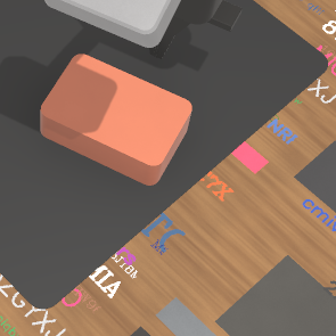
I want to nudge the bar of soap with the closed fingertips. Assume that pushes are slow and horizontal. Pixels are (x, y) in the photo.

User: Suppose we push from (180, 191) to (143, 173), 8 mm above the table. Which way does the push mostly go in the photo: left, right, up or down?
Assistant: left

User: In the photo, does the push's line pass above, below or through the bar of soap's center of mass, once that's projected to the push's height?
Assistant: Below it

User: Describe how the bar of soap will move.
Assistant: It slides, and turns clockwise by about 10° (seen from above).
